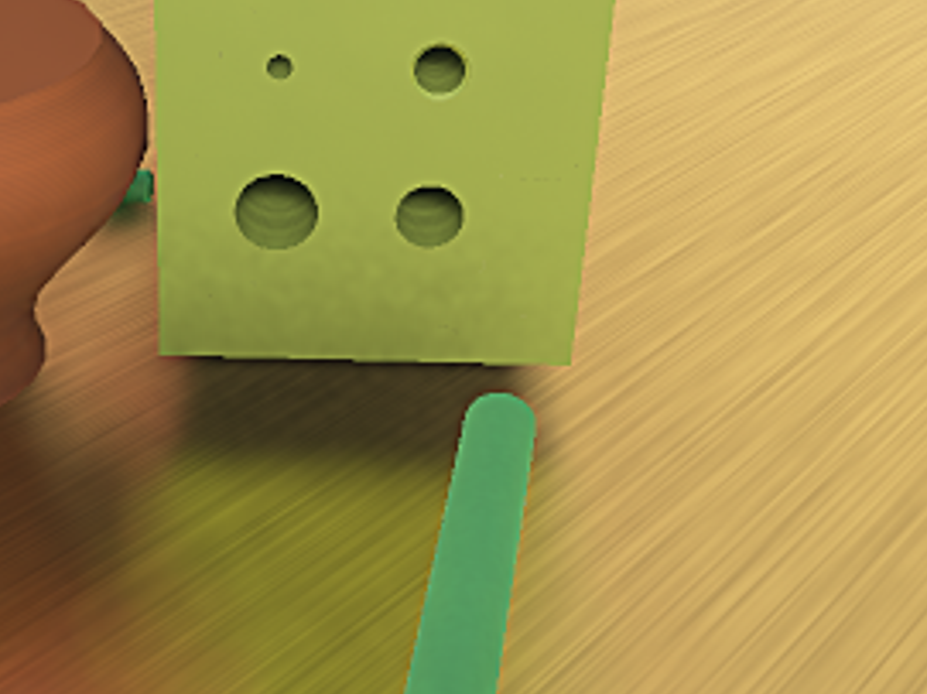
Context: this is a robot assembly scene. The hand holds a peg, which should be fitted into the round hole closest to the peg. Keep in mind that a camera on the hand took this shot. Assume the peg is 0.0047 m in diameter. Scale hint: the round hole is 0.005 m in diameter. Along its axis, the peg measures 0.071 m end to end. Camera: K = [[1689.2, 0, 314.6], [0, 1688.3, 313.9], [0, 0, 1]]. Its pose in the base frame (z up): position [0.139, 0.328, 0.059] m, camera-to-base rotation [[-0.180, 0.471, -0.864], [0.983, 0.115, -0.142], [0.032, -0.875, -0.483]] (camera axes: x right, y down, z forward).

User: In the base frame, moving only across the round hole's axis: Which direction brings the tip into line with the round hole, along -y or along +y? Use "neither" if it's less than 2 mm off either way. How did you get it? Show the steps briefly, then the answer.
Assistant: Move right ≈ 0.3 mm, along [-0.18, 0.95, 0.24]
Move to the far side ≈ -1.0 mm, along [-0.04, 0.23, -0.97]
y: 0.3 × 0.95 + -1.0 × 0.23 = 0.1 mm
=> neither
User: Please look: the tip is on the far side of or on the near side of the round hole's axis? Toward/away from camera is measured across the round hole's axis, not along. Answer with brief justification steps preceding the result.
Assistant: Tip at (501, 420), round hole at (440, 72)
Gap along the axis ≈ 61.9 mm
Pushed straight in, it lands at (438, 81)
Its miss has a component of 9.2 px to the far side
Scale that way ≈ 9.54 px/mm
Offset = 9.2 / 9.54 = 1.0 mm
=> far side
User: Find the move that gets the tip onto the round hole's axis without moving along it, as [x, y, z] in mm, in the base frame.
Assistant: [0.0, 0.1, 1.0]
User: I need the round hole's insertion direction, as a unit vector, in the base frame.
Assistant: [-0.98, -0.18, 0.00]
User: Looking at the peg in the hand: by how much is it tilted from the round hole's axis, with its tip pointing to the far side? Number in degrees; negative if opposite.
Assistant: 3
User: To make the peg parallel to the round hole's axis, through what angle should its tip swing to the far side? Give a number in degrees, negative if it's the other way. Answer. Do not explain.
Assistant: -3
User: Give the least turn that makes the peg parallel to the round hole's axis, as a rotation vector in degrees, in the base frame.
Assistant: [0, 0, 11]
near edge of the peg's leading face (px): (496, 395)
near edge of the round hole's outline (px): (435, 48)
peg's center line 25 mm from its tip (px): (456, 663)
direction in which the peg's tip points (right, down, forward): [0.19, -0.47, 0.86]
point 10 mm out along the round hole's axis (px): (447, 110)
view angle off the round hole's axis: 21°
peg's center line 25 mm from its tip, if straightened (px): (547, 671)
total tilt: 11°
